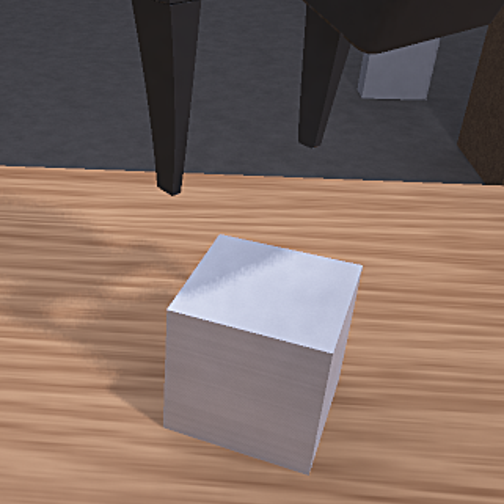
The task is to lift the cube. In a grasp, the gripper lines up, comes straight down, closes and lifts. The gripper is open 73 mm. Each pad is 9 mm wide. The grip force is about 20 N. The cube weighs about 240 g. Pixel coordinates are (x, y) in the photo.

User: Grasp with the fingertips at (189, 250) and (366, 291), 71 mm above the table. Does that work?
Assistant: No.
